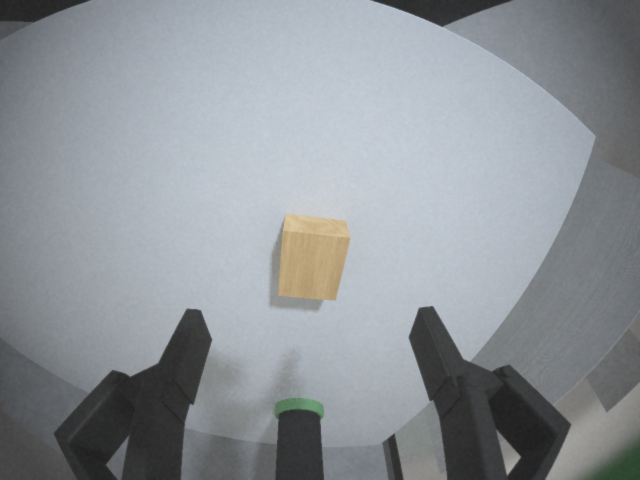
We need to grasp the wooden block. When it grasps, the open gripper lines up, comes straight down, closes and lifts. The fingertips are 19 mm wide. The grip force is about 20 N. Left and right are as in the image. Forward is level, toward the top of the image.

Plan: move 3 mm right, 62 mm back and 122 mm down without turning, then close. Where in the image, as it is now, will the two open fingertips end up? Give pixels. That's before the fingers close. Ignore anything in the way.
(266, 271) and (361, 270)

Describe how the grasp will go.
It's held firmly, and lifts cleanly.

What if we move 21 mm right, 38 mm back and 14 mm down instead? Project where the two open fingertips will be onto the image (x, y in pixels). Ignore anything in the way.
(269, 355) and (424, 347)

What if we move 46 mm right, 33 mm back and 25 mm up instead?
(319, 416) and (490, 388)
